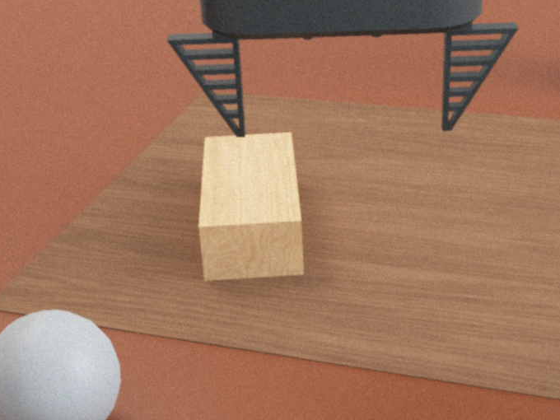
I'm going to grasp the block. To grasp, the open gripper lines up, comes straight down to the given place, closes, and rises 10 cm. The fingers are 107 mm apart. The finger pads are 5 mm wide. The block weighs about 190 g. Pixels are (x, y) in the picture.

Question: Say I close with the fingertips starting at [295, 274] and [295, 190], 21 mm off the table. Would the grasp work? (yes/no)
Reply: no
